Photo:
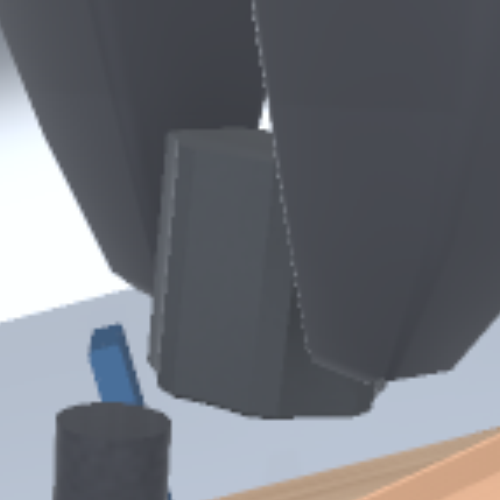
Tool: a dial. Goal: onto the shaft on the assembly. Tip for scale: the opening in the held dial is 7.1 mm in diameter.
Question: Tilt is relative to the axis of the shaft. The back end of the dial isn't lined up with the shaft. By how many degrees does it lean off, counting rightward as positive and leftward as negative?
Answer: +2°
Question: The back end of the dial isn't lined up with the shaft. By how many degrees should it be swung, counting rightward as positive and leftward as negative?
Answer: -2°
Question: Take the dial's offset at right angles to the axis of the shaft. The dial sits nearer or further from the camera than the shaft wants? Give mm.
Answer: Further, 6 mm.
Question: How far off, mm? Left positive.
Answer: -9 mm
